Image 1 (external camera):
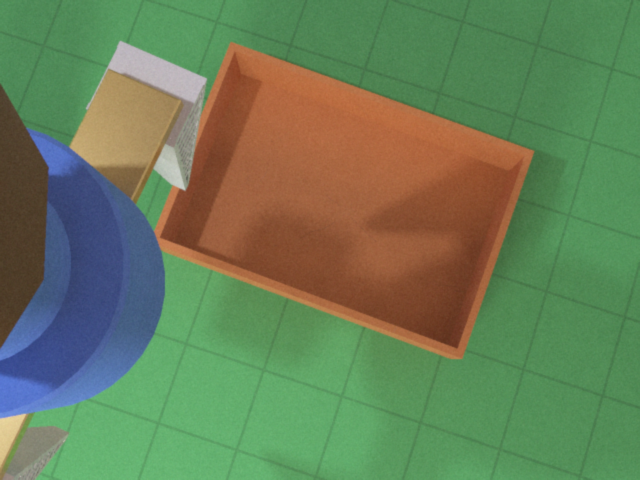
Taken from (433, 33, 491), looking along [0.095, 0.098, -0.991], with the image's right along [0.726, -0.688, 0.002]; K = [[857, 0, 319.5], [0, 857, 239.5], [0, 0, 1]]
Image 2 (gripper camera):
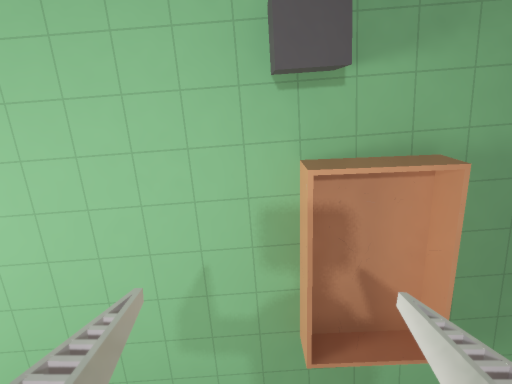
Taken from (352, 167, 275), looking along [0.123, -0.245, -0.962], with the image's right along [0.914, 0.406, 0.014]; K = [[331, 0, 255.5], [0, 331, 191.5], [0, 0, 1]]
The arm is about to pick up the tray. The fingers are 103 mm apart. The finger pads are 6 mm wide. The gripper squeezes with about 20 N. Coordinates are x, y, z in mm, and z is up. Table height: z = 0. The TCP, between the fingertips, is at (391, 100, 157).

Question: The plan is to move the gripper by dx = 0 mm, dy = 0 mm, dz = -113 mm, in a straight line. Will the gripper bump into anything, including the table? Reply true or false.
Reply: false
